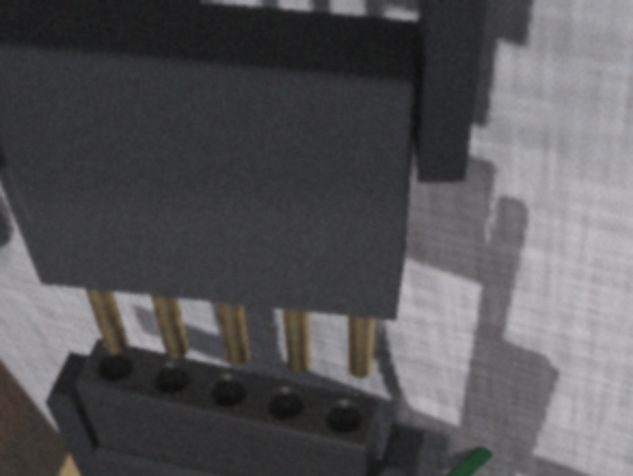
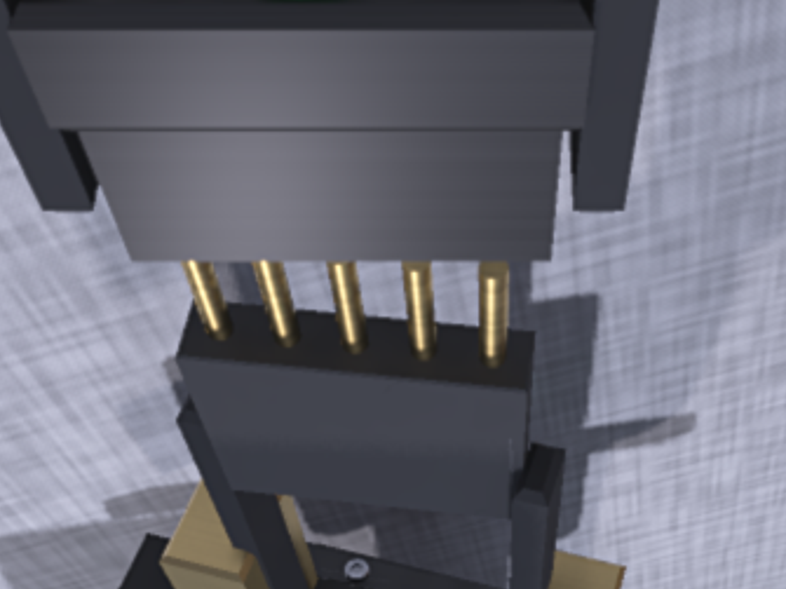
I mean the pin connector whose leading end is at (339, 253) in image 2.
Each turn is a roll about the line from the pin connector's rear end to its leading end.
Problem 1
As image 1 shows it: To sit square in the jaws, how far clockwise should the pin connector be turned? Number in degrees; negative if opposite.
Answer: -9
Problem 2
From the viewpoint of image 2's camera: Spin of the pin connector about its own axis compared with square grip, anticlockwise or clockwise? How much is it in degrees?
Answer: anticlockwise, 9°
